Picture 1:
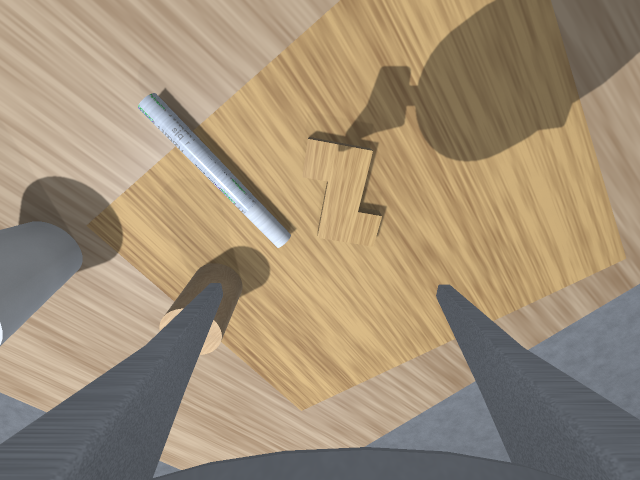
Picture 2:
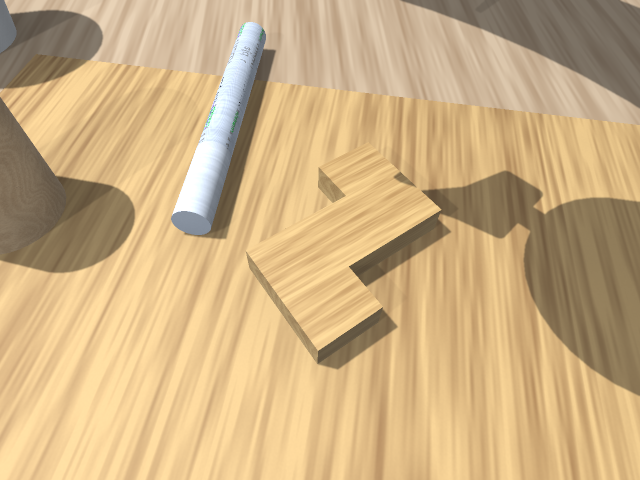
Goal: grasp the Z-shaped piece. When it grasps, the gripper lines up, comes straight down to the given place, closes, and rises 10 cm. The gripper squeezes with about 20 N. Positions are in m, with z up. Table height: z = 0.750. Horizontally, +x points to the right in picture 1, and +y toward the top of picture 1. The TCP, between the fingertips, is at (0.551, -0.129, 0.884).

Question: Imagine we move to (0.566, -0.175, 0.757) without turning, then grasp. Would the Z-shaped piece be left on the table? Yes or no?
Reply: Yes

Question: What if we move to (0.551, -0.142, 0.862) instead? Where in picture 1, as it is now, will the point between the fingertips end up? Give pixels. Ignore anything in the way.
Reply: (328, 286)

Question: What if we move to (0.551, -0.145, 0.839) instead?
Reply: (327, 267)

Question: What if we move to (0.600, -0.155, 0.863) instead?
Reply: (425, 307)

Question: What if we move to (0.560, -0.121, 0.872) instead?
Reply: (350, 259)

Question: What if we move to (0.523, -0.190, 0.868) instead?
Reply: (276, 364)

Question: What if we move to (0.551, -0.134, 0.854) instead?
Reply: (327, 262)

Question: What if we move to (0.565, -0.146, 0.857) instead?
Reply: (356, 286)

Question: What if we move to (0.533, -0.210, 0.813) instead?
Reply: (301, 323)
